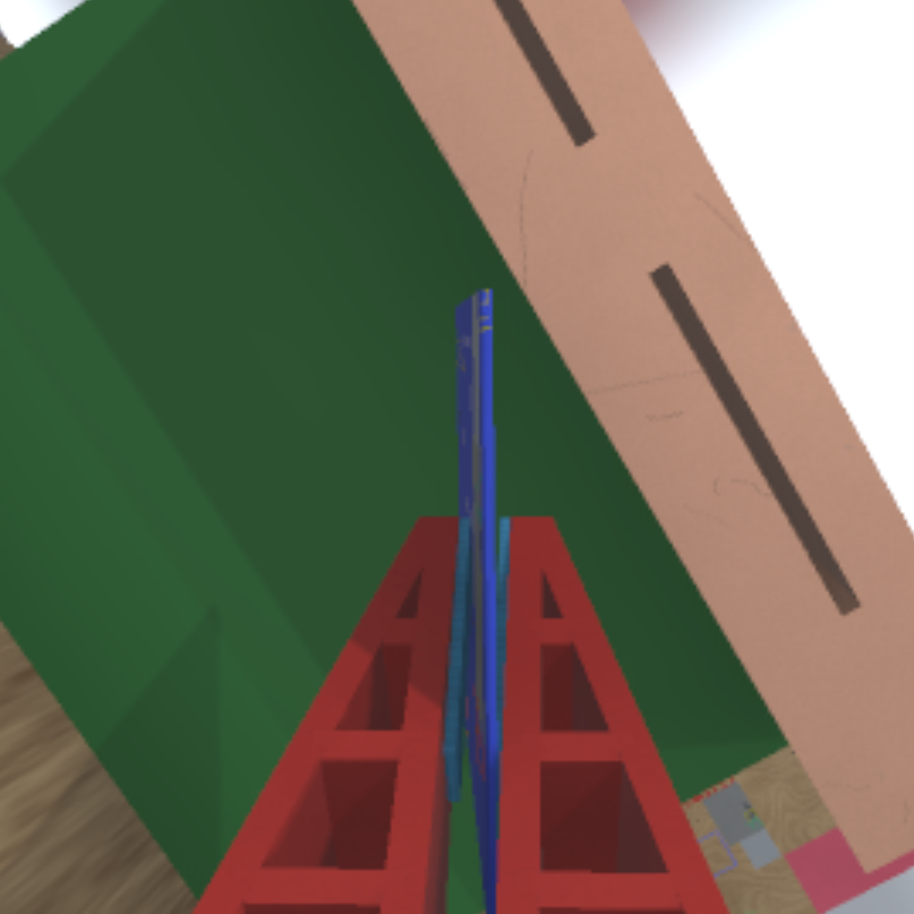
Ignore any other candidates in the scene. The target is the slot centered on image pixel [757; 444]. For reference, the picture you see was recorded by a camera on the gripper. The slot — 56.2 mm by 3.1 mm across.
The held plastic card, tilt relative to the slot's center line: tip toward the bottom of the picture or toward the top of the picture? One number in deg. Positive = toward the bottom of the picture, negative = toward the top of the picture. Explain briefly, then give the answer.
Tip at [462, 503]
50 mm back along its center line: [474, 559]
If it were straight, that would be at [453, 588]
The difference has a component of 28.8 px toward the top of the picture
At about 9.17 px/mm, that's 28.8 / 9.17 = 3.1 mm
Its rear end leans asin(3.1 / 50) = 4° that way, so its tip points toward the bottom of the picture
Answer: 4
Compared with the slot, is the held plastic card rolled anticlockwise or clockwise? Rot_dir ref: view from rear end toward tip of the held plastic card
clockwise
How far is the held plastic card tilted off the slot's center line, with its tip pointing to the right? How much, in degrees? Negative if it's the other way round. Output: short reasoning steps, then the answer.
Tip at [462, 503]
50 mm back along its center line: [474, 559]
If it were straight, that would be at [453, 588]
The difference has a component of 21.1 px to the right
At about 9.42 px/mm, that's 21.1 / 9.42 = 2.2 mm
Its rear end leans asin(2.2 / 50) = 3° that way, so its tip points to the left
Answer: -3
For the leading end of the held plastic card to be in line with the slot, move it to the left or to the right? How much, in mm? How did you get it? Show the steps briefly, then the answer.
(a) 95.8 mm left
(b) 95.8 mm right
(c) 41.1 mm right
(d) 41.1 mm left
Tip at [462, 503], slot at [757, 444]
Gap along the axis ≈ 1.8 mm
Pushed straight in, it lands at [462, 500]
Its miss has a component of 293.5 px to the left
Scale that way ≈ 7.14 px/mm
Offset = 293.5 / 7.14 = 41.1 mm
Answer: c
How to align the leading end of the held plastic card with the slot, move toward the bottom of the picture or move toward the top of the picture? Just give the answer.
up
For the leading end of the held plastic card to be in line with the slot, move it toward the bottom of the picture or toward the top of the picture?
up
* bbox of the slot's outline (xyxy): [647, 261, 861, 616]
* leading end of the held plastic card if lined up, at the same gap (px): [760, 446]
